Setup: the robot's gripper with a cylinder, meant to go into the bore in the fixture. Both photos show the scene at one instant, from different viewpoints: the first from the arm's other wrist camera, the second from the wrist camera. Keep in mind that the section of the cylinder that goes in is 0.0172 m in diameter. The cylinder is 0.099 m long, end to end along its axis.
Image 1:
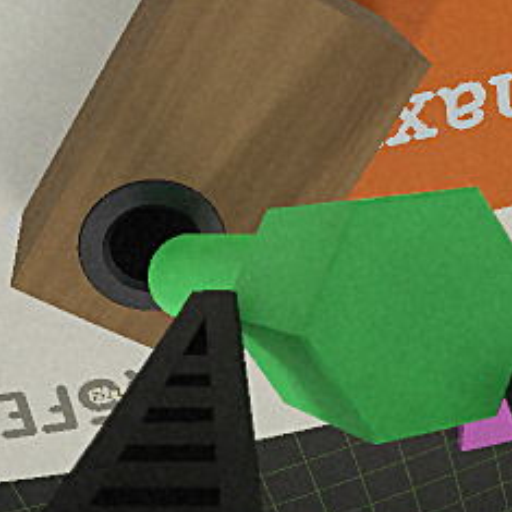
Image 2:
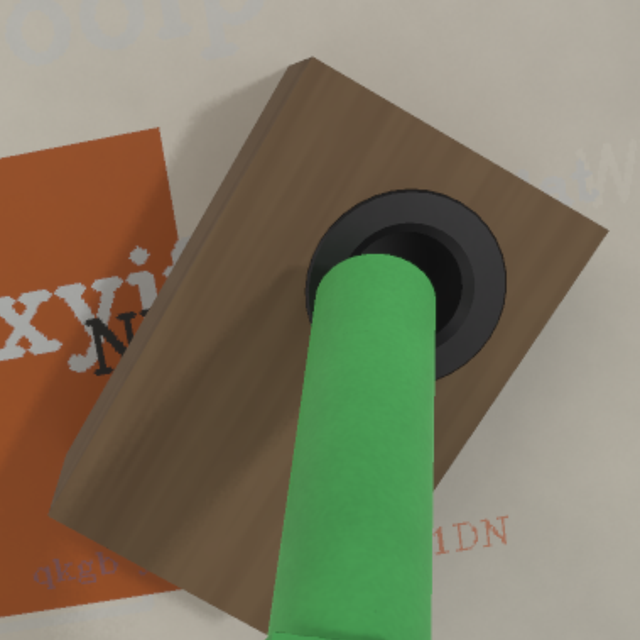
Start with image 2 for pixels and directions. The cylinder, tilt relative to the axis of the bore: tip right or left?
Right

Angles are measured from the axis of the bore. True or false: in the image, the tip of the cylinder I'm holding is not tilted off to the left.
True

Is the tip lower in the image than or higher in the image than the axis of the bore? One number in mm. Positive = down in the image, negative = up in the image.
+0.1

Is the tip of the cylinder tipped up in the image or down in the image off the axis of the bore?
Up

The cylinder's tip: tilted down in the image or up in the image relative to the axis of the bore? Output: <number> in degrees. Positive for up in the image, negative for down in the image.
+27
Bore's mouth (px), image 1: (152, 249)
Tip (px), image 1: (190, 276)
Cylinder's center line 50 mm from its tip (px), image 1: (274, 291)
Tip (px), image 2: (374, 303)
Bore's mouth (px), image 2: (406, 290)
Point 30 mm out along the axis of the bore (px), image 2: (452, 325)
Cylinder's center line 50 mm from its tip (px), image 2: (354, 559)
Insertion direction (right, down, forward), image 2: [0.06, -0.25, 0.97]
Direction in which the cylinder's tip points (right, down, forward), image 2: [0.22, -0.65, 0.72]
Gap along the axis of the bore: 12.0 mm
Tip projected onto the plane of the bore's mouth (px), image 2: (361, 290)
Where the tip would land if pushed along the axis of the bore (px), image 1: (186, 247)
